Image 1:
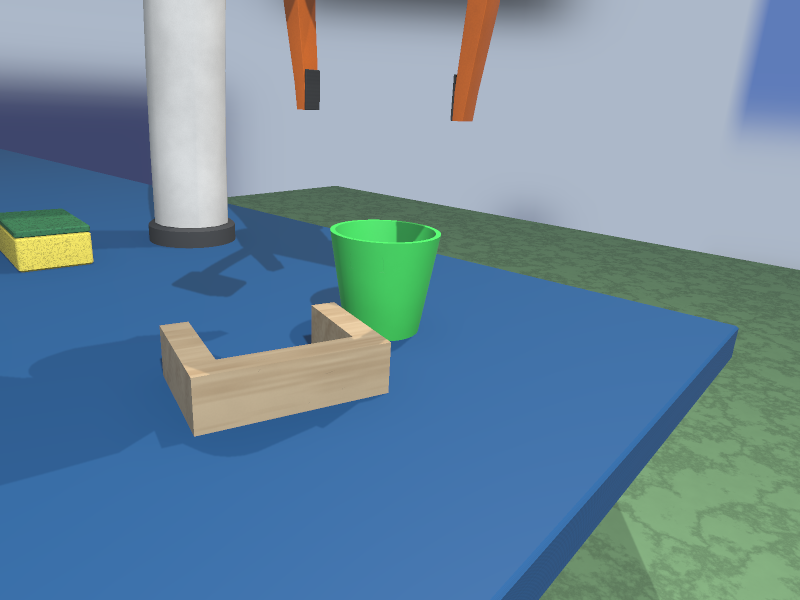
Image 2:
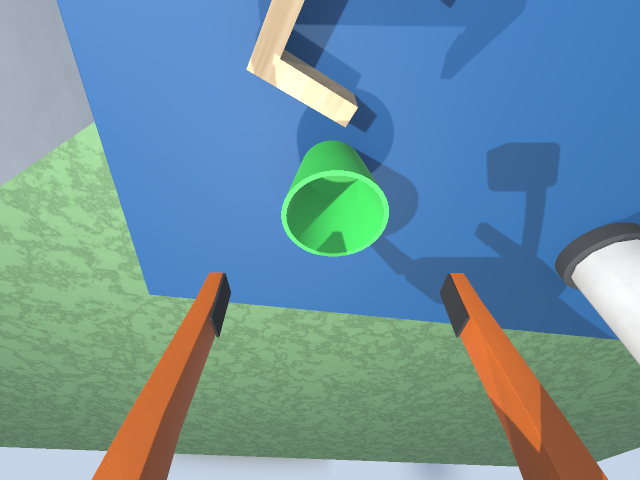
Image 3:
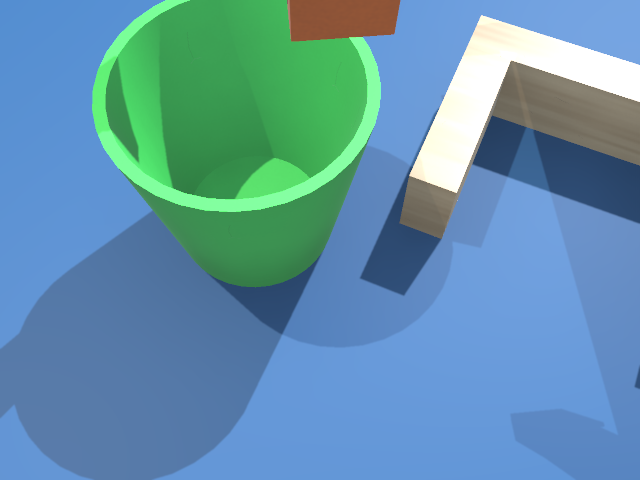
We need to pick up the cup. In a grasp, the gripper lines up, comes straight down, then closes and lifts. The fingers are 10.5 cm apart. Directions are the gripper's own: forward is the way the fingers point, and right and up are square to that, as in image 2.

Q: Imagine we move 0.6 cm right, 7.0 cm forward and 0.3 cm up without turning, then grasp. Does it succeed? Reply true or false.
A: false
